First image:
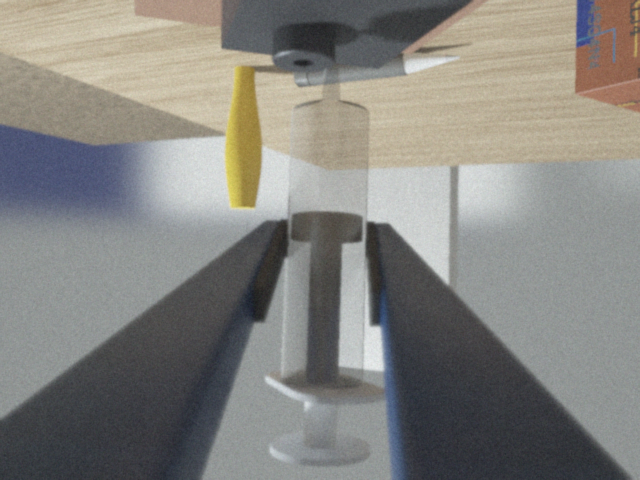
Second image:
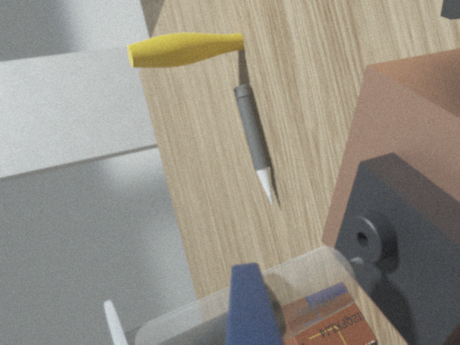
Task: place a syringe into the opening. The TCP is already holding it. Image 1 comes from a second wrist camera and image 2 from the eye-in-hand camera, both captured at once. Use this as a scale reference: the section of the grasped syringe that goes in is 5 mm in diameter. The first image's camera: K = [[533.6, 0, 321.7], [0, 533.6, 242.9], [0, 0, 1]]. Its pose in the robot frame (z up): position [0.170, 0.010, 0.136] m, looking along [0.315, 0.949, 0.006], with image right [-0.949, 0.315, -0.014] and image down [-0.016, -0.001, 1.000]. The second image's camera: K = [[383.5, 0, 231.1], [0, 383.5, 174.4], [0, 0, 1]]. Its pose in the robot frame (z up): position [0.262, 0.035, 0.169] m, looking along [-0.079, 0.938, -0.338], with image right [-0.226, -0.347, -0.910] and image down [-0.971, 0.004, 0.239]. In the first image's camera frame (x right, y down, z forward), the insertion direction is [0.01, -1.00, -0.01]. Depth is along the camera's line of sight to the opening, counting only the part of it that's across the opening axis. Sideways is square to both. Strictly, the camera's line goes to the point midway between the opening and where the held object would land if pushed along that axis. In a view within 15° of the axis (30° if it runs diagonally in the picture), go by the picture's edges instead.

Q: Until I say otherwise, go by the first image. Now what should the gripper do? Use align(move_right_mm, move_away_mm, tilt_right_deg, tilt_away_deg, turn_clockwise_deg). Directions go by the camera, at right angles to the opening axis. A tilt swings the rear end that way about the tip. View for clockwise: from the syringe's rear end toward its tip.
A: align(-7.5, 1.8, 1, 6, 0)
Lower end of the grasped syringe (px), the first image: (331, 71)
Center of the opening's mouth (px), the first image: (303, 63)
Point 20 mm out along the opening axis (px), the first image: (302, 138)
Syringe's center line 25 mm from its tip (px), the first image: (328, 164)
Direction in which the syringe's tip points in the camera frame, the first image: [0.03, -0.99, 0.10]
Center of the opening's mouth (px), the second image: (362, 239)
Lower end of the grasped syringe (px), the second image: (359, 263)
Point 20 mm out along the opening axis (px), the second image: (313, 258)
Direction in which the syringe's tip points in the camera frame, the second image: [0.87, -0.25, 0.43]
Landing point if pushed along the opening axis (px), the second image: (365, 260)
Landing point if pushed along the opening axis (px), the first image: (332, 61)

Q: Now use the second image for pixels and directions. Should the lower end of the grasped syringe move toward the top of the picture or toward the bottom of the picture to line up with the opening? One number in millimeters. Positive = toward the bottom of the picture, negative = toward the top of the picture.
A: -7

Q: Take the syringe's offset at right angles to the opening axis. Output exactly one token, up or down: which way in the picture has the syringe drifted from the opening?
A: down
